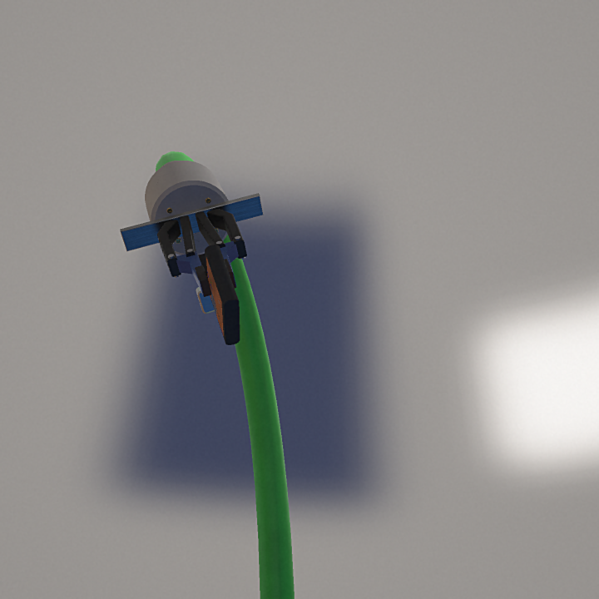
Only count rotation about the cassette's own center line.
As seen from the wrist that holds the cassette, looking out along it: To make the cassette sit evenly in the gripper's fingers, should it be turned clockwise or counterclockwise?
Clockwise
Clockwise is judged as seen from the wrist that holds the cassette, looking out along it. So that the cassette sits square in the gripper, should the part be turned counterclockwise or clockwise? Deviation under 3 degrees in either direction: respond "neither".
Clockwise
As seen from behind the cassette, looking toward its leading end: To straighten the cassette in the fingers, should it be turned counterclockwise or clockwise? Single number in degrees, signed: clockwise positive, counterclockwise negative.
6
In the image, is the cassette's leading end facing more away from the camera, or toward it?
Toward
